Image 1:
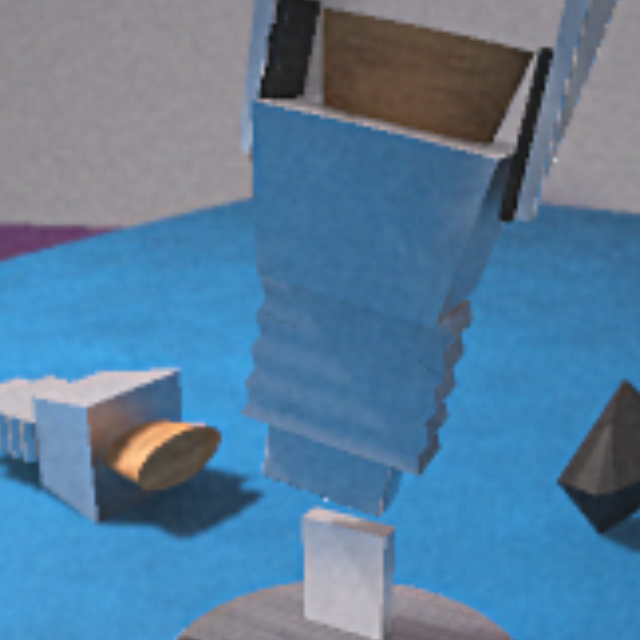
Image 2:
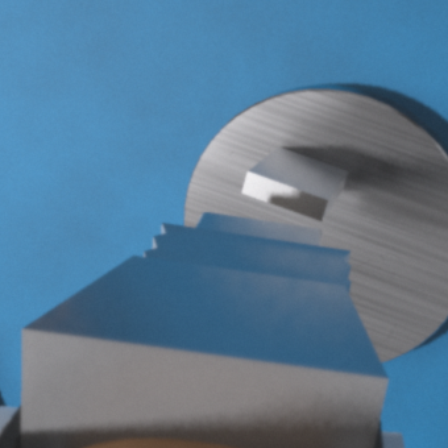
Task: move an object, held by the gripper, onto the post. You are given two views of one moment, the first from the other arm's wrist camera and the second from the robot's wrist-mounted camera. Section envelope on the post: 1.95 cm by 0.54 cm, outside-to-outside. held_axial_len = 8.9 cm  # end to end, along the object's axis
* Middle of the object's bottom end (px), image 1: [330, 484]
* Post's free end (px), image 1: [349, 521]
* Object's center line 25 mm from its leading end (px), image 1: [353, 371]
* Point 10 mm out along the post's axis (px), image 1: [349, 478]
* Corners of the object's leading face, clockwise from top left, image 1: [260, 475], [284, 453], [398, 494], [379, 519]
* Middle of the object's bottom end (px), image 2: [259, 244]
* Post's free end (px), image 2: [284, 196]
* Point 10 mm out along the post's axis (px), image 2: [272, 209]
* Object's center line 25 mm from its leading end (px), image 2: [244, 299]
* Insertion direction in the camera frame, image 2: [0.17, -0.30, 0.94]
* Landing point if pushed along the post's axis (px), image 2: [274, 227]
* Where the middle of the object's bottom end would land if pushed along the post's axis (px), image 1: [329, 536]

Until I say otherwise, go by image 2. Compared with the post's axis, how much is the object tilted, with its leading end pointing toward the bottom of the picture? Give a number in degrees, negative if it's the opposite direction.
-3

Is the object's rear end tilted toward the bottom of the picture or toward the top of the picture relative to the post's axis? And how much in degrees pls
3 degrees down

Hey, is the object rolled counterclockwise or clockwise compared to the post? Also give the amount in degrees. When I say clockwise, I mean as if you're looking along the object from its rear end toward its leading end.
8 degrees counterclockwise

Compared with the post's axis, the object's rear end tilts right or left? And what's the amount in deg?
10 degrees right

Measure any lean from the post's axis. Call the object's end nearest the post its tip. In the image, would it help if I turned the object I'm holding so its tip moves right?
Yes

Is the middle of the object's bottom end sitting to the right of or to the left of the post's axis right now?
Left

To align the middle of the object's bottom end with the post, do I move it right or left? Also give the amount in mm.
3 mm right

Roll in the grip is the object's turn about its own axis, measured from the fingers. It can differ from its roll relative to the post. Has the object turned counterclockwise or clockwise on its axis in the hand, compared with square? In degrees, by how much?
4 degrees clockwise

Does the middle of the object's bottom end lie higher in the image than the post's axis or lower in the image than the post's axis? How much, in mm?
7 mm lower

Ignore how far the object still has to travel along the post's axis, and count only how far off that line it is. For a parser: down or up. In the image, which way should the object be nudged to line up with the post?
up

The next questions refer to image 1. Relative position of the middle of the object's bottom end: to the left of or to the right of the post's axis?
Left

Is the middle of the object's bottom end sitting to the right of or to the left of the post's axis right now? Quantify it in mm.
4 mm left
